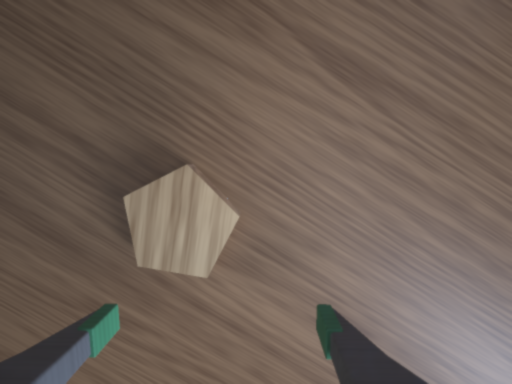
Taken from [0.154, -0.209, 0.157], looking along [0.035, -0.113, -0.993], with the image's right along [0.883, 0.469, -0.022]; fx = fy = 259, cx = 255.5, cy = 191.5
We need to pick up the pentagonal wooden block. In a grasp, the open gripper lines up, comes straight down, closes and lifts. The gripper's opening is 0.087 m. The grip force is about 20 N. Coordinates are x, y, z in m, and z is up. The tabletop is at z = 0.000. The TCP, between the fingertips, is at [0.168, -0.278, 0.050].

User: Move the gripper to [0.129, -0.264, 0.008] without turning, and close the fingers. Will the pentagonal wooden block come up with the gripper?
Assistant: Yes.

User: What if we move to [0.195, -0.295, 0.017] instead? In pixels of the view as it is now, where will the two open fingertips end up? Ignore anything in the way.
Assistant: [179, 325] and [329, 326]

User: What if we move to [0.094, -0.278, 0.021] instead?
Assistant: [26, 222] and [184, 222]

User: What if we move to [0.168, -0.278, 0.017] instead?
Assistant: [151, 281] and [303, 281]

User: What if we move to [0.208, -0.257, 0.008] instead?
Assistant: [230, 274] and [376, 274]
